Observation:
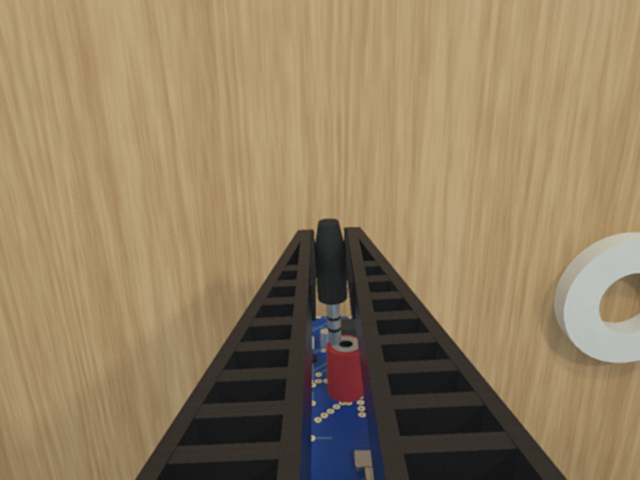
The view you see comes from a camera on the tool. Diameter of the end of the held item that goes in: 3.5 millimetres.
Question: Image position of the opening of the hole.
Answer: (345, 344)
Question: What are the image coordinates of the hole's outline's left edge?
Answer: (338, 344)
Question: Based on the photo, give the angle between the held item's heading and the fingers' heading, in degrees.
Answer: 92°
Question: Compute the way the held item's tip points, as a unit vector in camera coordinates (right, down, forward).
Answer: [0.06, 0.92, 0.39]
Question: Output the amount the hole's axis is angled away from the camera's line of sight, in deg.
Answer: 59°
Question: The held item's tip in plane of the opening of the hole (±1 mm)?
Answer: Yes
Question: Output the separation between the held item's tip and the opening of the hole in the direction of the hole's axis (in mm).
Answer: 0.7 mm
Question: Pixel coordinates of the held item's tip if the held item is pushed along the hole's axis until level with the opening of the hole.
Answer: (335, 344)
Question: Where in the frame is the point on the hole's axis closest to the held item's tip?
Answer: (345, 341)
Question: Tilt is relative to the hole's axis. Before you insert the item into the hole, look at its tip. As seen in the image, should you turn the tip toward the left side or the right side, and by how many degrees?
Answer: The left side, 2 degrees
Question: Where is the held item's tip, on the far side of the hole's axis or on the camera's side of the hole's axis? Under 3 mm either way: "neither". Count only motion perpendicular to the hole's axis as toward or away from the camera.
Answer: neither
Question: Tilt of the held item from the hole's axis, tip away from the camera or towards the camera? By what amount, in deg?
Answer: Away, 4°
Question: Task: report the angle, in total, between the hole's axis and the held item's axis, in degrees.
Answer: 5°
